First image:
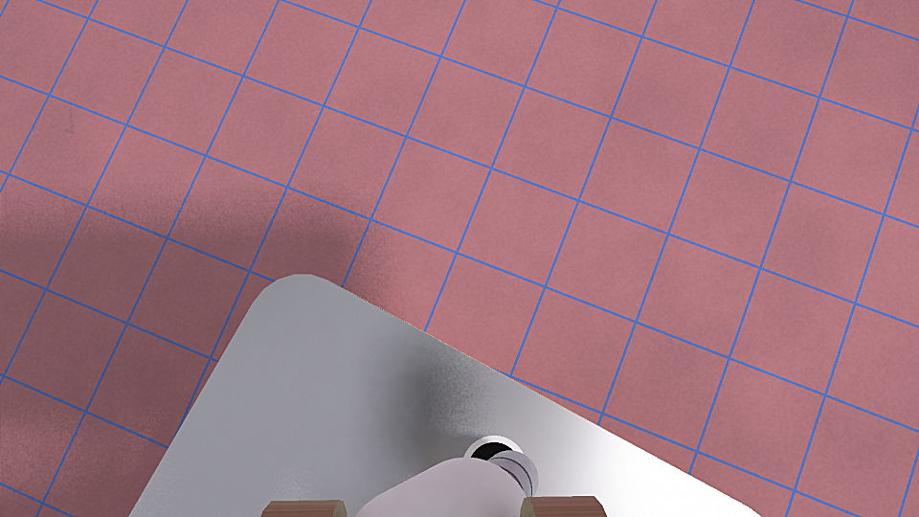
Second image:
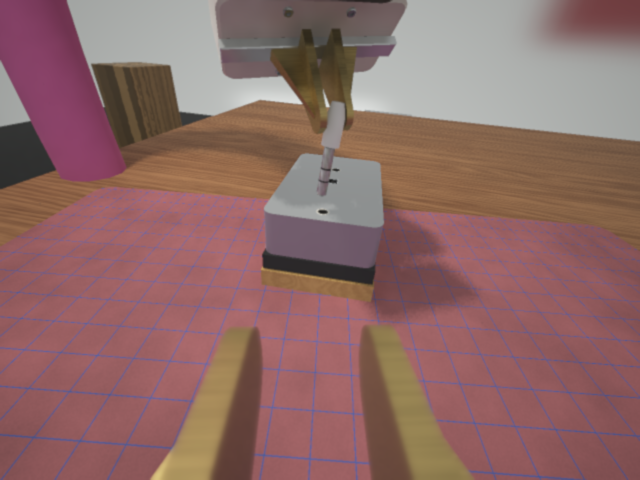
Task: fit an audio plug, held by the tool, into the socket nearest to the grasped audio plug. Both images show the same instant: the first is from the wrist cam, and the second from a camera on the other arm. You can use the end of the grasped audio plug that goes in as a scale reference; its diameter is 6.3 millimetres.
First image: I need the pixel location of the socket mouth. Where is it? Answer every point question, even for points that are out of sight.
(494, 469)
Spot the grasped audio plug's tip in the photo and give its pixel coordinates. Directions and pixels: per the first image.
(511, 478)
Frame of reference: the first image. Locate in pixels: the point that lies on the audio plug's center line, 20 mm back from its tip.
(485, 505)
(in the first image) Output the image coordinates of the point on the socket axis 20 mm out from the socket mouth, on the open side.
(492, 483)
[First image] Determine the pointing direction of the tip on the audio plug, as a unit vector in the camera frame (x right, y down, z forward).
[0.18, 0.14, 0.97]
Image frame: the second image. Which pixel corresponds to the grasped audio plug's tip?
(321, 195)
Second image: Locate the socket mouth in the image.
(322, 211)
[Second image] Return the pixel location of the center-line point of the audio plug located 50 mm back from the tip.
(337, 108)
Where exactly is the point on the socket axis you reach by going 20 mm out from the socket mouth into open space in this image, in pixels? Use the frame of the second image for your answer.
(325, 182)
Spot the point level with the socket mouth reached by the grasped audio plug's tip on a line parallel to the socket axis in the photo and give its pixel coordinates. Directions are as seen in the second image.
(319, 212)
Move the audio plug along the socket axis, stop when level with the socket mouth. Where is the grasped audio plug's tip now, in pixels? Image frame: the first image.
(510, 469)
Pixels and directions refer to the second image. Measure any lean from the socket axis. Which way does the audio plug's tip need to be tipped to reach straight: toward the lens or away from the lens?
Away from the lens, by 5°.
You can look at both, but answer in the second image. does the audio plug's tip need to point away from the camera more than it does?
yes
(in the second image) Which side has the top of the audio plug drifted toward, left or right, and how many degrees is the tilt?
Right, 6°
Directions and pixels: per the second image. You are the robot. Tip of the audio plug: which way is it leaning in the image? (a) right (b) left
b
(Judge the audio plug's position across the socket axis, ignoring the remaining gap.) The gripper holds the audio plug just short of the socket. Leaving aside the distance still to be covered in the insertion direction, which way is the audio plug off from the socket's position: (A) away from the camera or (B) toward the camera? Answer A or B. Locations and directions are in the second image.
B
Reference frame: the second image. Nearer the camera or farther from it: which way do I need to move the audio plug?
Farther from it.
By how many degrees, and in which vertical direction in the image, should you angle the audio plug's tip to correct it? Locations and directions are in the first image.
2° down
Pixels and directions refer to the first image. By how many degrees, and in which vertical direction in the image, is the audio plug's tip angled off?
2° up
